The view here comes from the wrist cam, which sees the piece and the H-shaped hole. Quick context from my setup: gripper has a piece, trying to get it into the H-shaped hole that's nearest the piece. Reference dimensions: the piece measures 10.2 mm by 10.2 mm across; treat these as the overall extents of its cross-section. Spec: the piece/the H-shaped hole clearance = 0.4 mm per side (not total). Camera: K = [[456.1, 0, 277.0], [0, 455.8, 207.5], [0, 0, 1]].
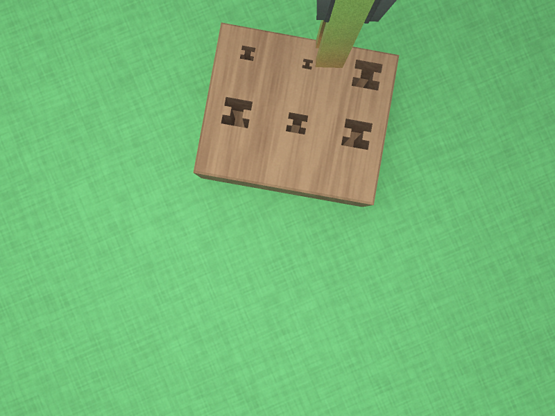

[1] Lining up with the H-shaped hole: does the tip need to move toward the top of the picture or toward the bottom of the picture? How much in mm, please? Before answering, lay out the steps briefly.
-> Tip at (329, 54), H-shaped hole at (297, 123)
Gap along the axis ≈ 84.2 mm
Pushed straight in, it lands at (309, 110)
Its miss has a component of 13.2 px toward the top of the picture
Scale that way ≈ 1.78 px/mm
Offset = 13.2 / 1.78 = 7.4 mm
Answer: 7.4 mm down
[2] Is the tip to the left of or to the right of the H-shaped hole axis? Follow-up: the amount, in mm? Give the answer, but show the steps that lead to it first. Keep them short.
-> Tip at (329, 54), H-shaped hole at (297, 123)
Gap along the axis ≈ 84.2 mm
Pushed straight in, it lands at (309, 110)
Its miss has a component of 12.2 px right
Scale that way ≈ 1.79 px/mm
Offset = 12.2 / 1.79 = 6.8 mm
Answer: 6.8 mm right
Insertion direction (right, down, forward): [-0.02, 0.03, 1.00]
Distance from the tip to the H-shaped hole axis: 10.1 mm
